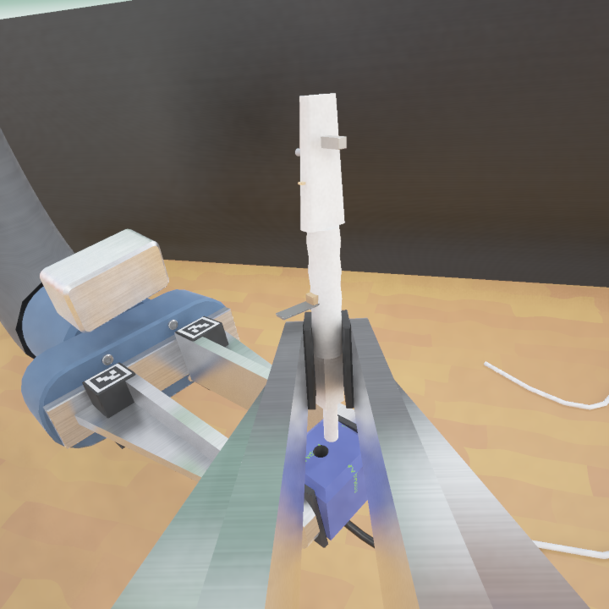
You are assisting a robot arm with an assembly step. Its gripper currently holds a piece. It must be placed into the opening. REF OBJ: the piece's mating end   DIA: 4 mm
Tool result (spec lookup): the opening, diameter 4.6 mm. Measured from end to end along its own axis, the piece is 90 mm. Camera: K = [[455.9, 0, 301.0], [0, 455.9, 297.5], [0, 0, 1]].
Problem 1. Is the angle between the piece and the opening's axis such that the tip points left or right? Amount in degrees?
Left, 3°
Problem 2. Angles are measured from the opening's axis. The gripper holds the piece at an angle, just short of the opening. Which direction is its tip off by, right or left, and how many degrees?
Left, 3 degrees
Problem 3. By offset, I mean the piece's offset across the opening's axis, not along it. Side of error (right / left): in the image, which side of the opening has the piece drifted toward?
Right
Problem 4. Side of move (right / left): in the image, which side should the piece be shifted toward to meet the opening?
Left
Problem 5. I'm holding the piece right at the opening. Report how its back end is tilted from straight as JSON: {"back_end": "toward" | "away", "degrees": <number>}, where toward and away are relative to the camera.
{"back_end": "away", "degrees": 5}
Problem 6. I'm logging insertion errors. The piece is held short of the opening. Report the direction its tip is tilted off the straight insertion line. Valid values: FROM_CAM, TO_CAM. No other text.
TO_CAM
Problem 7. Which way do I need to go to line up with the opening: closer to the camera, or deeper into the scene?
Closer to the camera.
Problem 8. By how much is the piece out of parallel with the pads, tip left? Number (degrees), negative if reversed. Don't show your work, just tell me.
1
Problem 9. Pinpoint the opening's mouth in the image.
(320, 451)
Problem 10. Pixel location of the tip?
(331, 437)
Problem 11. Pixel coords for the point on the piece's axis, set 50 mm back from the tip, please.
(324, 276)
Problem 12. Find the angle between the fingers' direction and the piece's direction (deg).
78°
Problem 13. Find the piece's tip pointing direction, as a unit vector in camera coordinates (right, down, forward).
[0.06, 0.90, 0.43]
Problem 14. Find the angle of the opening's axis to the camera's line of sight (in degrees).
41°
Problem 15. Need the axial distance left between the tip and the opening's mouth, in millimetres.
4.3 mm
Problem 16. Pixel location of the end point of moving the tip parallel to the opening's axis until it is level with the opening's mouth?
(332, 447)
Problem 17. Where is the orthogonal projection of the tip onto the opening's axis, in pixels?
(319, 441)
